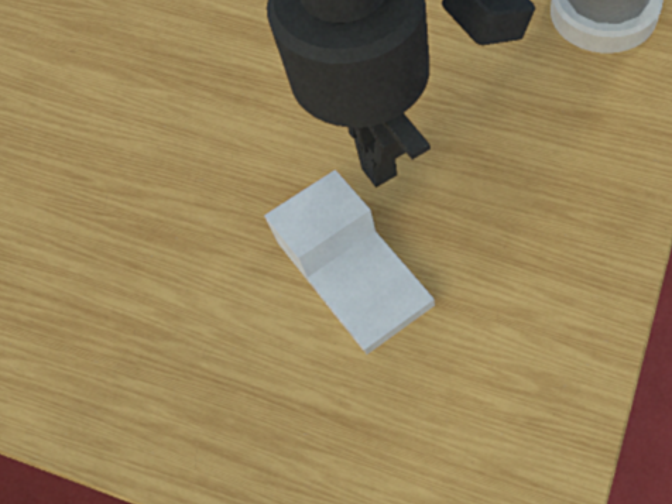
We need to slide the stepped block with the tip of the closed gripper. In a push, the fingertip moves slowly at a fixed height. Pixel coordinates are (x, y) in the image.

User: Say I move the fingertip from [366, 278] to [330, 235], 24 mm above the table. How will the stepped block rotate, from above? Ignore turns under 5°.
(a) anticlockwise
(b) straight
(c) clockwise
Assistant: b
